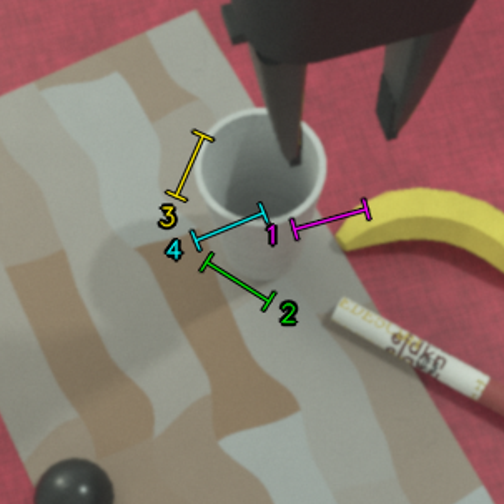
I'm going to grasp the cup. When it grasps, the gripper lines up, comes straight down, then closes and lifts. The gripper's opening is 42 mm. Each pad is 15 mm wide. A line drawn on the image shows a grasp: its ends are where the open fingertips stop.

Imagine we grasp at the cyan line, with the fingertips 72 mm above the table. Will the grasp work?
Yes
